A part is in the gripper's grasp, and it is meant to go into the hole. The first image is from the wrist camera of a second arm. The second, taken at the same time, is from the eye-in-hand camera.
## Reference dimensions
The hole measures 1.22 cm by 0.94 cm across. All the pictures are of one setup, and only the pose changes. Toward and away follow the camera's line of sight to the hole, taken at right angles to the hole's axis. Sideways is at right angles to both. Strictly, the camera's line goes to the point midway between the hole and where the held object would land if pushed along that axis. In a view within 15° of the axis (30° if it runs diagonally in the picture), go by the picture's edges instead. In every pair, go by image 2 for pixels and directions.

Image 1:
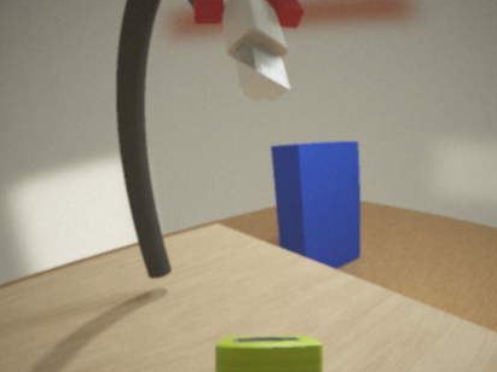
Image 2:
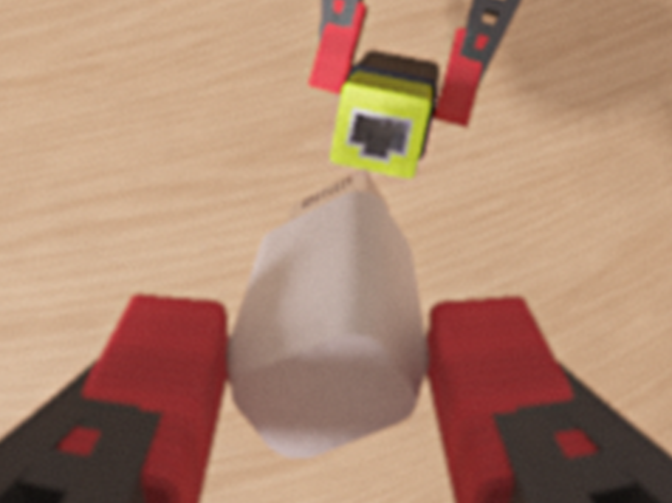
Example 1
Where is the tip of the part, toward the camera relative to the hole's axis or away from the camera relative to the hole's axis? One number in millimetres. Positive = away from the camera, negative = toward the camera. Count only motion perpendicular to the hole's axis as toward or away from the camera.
-5.5

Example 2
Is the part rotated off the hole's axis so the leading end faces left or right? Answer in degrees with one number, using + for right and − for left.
-8
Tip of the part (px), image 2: [339, 205]
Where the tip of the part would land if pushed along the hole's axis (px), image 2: [384, 109]

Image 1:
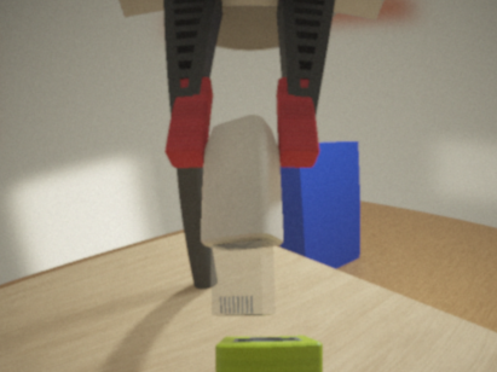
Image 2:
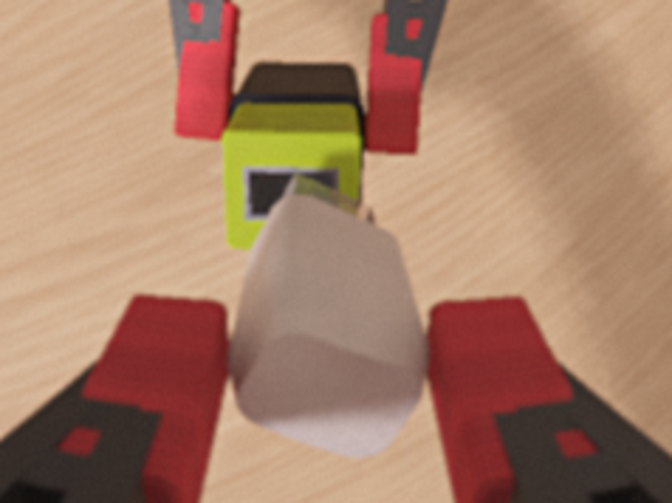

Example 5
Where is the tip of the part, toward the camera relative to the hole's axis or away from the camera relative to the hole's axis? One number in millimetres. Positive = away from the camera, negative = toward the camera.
-0.4

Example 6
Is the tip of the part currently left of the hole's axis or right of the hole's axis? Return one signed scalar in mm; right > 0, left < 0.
4.7

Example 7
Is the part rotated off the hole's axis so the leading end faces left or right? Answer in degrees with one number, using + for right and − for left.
-1

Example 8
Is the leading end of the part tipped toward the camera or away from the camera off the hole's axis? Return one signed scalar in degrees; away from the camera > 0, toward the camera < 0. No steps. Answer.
2
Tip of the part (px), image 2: [323, 209]
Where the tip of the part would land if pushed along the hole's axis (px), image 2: [323, 194]
